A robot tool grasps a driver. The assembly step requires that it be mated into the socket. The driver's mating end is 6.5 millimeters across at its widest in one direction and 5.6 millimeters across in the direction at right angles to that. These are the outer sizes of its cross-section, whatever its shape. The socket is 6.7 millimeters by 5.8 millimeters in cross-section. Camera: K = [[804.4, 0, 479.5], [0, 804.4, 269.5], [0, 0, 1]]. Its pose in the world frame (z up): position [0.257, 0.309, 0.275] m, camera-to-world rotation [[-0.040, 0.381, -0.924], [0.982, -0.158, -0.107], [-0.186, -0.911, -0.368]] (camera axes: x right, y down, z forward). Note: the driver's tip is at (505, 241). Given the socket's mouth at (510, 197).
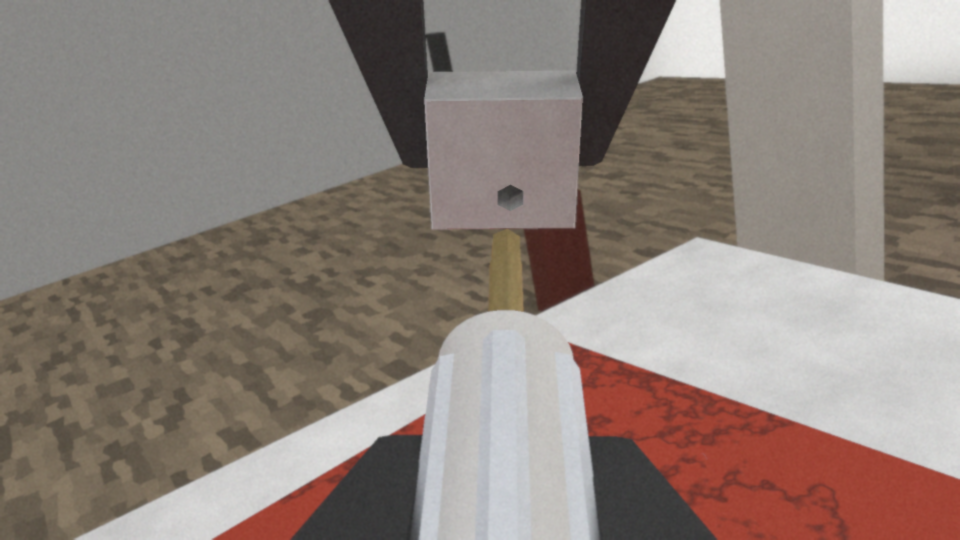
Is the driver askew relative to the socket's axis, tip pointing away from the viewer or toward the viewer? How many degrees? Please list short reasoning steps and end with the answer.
If it were straight, the driver would be seen about 32° from end-on
It's seen about 29° from end-on
Its tail end leans 32 - 29 = 3° toward the viewer, so its tip points away from the viewer
Answer: away, 3 degrees

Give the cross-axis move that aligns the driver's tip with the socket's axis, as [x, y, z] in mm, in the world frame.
[0.7, 2.0, 3.7]

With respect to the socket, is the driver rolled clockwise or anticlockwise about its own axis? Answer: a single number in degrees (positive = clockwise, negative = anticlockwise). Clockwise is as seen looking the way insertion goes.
6

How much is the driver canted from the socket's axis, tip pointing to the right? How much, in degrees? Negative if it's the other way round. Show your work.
Tip at (505, 241)
50 mm back along its center line: (505, 395)
If it were straight, that would be at (513, 405)
The difference has a component of 7.3 px to the left
At about 6.29 px/mm, that's 7.3 / 6.29 = 1.2 mm
Its tail end leans asin(1.2 / 50) = 1° that way, so its tip points to the right
Answer: 1

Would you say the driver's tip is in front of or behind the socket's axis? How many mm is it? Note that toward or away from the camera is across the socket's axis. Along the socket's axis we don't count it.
behind, 4.0 mm

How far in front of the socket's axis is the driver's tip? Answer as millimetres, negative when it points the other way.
-4.0

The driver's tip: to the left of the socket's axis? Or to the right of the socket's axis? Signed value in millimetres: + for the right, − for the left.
-1.5

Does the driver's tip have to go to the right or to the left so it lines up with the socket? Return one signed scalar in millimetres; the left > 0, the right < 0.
-1.5

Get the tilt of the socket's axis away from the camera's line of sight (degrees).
29 degrees

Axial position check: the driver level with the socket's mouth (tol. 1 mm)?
no

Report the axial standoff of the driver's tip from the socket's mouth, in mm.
11.6 mm

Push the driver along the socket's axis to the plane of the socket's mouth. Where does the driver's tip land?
(504, 213)
